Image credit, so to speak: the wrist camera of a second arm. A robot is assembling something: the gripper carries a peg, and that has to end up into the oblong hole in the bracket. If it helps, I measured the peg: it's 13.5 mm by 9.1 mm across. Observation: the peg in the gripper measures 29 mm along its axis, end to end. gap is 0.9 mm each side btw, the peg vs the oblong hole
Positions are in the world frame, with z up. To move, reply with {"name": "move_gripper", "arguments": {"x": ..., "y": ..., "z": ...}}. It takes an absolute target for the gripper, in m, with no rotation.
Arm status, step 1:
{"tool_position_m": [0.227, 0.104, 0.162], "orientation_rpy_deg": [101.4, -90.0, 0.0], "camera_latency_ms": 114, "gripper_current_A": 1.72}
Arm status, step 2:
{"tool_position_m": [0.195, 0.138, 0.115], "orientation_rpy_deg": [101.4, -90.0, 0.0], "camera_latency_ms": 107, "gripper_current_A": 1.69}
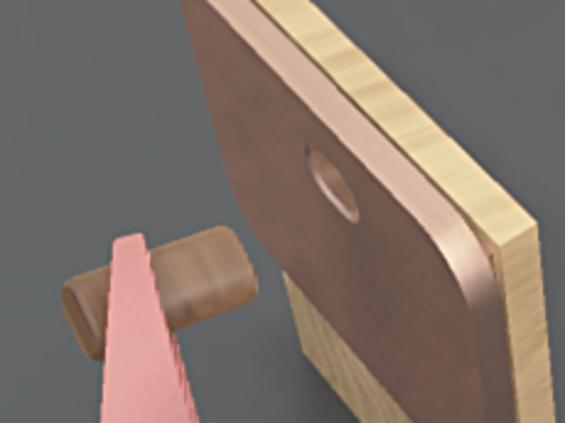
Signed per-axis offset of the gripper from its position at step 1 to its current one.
[-0.032, 0.034, -0.047]

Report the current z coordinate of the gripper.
0.115
